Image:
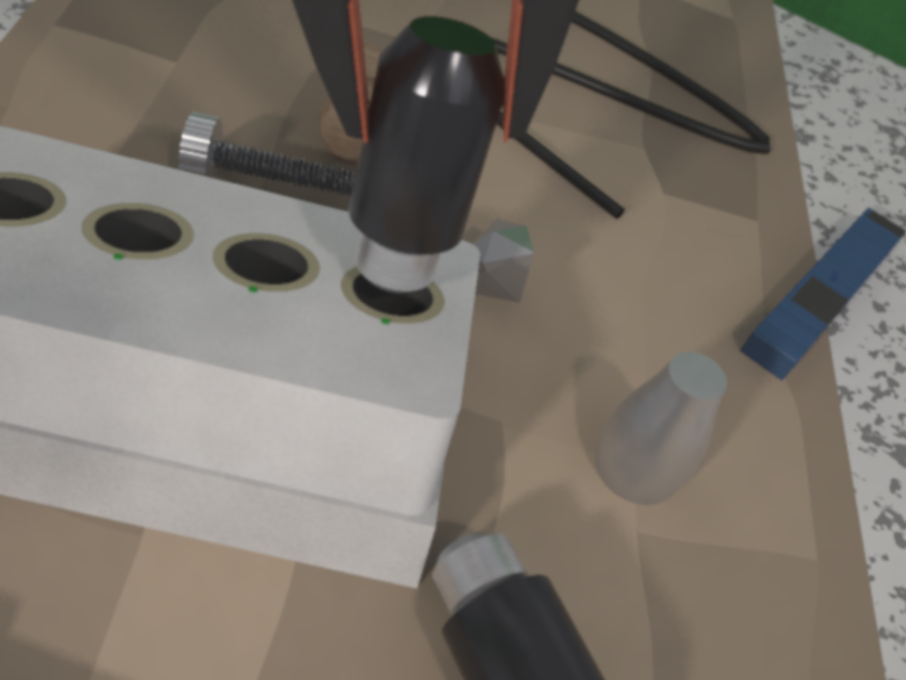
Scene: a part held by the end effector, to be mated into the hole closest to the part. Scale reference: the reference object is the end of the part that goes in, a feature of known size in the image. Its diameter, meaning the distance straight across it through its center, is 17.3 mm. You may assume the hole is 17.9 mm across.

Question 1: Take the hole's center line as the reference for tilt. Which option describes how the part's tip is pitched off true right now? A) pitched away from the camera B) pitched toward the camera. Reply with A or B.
A
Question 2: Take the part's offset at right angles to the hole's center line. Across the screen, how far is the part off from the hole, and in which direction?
1 mm to the left
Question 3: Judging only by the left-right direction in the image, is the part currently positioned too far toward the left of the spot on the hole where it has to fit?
Yes
